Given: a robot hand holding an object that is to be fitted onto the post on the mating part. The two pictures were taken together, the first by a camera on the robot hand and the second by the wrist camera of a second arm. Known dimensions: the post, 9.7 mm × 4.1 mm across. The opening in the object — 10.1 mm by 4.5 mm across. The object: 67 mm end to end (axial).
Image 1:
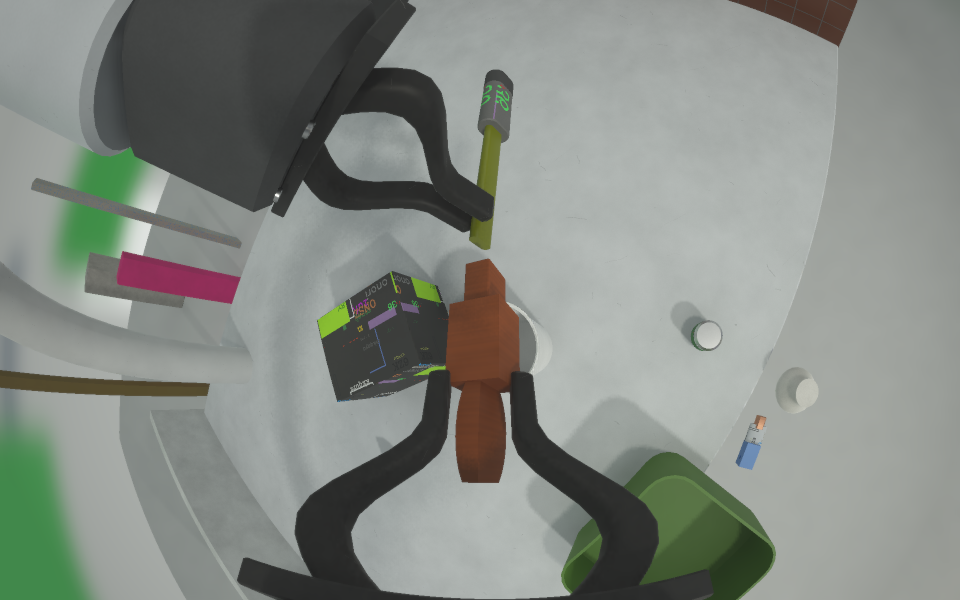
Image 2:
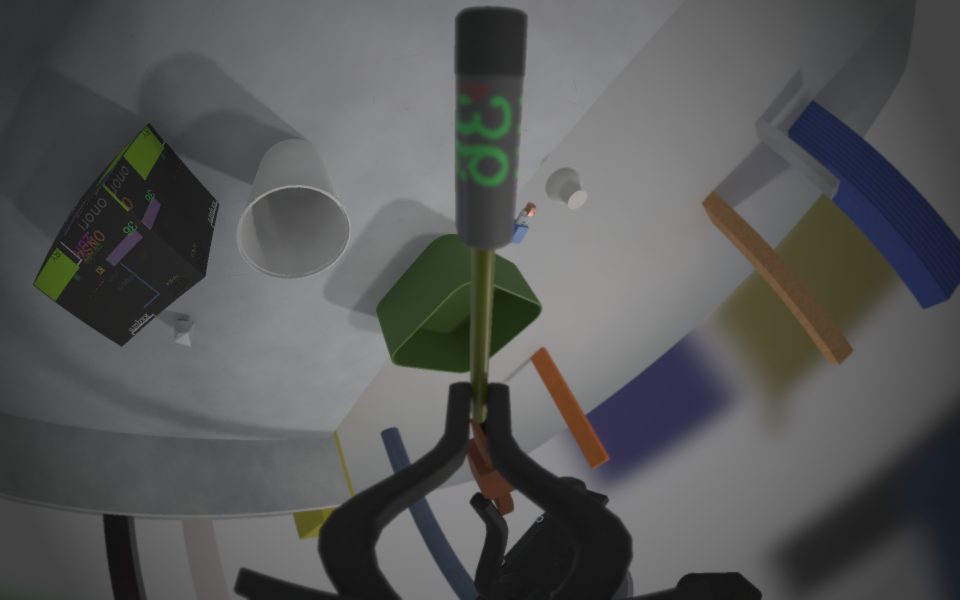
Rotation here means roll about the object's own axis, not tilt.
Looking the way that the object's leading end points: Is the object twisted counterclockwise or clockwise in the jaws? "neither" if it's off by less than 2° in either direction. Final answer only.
counterclockwise
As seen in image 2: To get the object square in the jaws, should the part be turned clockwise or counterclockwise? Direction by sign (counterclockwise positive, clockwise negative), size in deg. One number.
+25
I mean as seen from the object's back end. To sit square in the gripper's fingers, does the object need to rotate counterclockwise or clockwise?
clockwise
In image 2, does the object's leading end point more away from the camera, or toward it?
toward
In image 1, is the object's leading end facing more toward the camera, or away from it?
away
